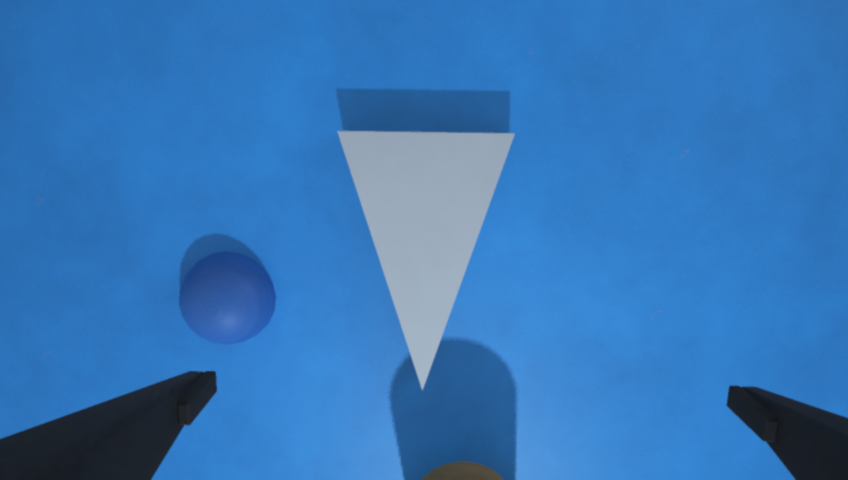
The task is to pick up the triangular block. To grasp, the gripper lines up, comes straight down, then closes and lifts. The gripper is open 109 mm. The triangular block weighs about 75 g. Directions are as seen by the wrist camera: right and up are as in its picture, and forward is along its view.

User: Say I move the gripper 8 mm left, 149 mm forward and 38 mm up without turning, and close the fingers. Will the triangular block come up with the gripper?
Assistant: Yes
